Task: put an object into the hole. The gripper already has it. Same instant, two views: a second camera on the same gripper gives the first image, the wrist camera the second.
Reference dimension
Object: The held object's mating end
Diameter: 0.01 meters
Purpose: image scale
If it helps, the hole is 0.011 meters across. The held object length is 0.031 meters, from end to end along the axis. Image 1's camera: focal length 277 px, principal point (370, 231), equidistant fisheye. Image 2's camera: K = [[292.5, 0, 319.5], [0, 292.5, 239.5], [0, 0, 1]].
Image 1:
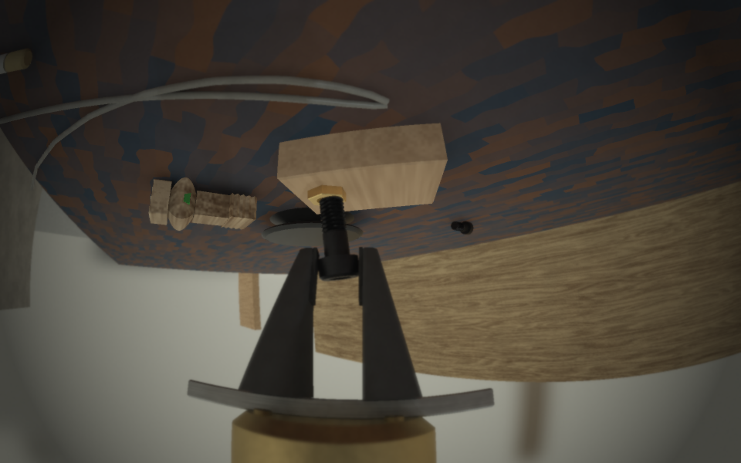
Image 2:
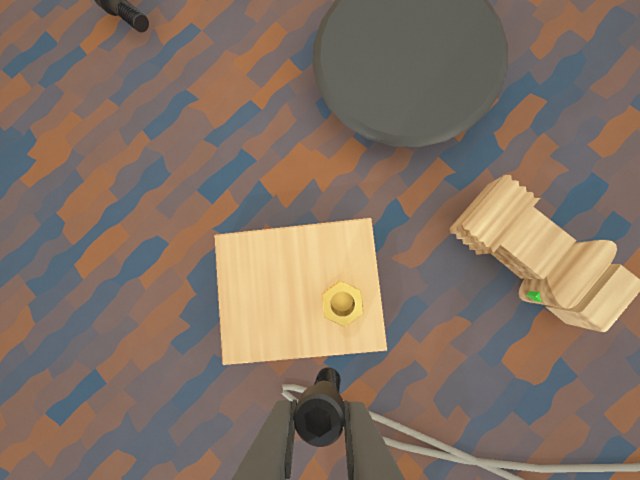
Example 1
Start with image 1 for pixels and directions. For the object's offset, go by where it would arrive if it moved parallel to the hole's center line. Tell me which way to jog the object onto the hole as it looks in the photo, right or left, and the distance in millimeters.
Left, 1.7 millimeters
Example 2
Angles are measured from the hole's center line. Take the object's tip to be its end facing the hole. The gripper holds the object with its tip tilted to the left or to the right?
The tip is tilted to the left.
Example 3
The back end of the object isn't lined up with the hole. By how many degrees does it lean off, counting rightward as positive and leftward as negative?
+4°
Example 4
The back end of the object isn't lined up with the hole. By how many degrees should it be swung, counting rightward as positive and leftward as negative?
-4°
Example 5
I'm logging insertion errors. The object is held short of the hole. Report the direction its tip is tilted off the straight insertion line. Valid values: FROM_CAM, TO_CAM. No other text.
FROM_CAM
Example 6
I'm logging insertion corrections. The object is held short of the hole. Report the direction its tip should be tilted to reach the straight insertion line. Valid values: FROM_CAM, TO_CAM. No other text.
TO_CAM
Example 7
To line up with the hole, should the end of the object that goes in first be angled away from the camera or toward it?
toward
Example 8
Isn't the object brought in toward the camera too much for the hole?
Yes
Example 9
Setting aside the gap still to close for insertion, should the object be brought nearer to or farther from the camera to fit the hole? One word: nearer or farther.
farther
